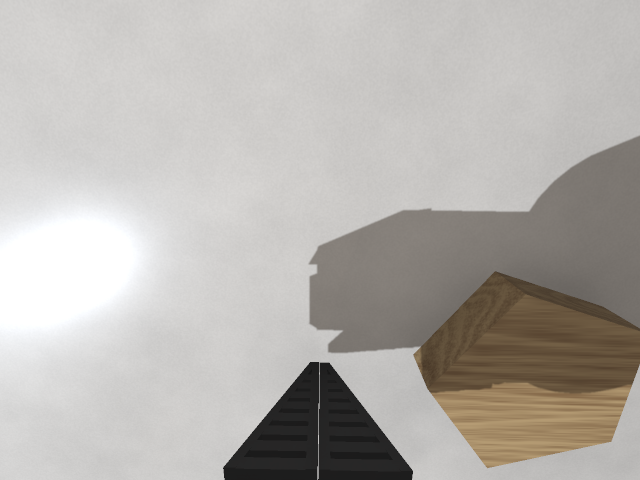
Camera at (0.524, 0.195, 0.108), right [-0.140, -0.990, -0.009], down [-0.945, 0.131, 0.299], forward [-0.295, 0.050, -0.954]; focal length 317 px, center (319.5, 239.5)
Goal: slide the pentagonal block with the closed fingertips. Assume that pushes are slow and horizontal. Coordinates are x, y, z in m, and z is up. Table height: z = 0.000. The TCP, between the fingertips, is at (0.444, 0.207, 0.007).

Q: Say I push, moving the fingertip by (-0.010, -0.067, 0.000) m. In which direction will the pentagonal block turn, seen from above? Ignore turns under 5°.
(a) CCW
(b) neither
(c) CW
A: b
